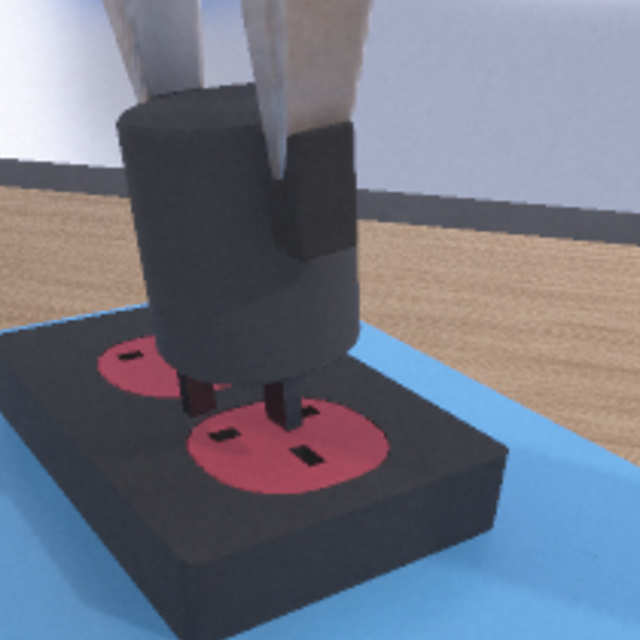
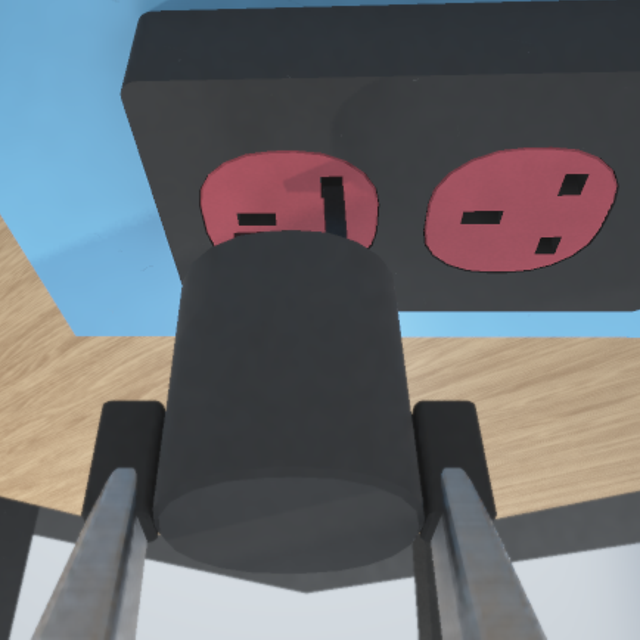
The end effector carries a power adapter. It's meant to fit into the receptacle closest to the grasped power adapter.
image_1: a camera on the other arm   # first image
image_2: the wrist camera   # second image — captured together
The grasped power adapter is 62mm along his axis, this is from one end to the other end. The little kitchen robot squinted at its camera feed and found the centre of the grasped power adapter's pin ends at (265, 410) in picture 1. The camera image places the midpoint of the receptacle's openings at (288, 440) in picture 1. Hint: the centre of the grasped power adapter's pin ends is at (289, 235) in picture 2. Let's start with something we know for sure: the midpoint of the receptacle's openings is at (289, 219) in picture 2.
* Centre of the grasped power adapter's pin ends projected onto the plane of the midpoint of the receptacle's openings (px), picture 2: (290, 202)
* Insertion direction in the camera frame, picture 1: [-0.03, 0.85, 0.53]
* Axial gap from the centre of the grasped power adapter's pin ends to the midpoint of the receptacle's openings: 9 mm
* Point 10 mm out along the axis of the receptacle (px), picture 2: (288, 255)
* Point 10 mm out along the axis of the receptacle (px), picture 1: (290, 401)
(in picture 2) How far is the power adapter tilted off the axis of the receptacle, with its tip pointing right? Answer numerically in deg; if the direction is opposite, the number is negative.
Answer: -2
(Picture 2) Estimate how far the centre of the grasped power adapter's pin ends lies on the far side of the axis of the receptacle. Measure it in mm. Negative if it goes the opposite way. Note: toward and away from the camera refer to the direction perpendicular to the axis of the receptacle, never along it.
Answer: -6
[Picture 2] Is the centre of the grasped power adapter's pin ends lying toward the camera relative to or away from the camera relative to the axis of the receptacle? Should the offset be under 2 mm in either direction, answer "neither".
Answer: Toward
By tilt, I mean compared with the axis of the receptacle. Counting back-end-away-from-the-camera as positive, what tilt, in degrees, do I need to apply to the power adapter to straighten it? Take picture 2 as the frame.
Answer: 7 degrees
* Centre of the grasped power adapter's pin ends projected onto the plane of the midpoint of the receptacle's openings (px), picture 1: (264, 446)
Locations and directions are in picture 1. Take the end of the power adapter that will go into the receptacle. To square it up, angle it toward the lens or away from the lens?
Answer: Toward the lens
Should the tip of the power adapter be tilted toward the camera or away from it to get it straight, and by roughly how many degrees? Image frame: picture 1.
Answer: Toward the camera, 2°
